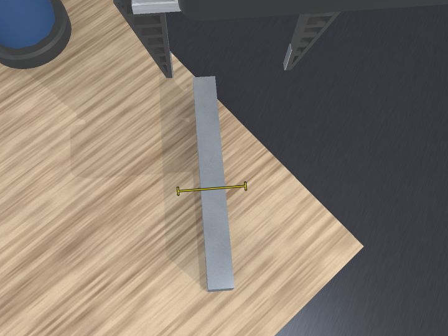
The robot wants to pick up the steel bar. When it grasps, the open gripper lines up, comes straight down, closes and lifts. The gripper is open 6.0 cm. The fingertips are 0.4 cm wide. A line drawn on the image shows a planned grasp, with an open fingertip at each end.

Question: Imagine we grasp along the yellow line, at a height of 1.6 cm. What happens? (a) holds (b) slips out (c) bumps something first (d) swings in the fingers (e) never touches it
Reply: a
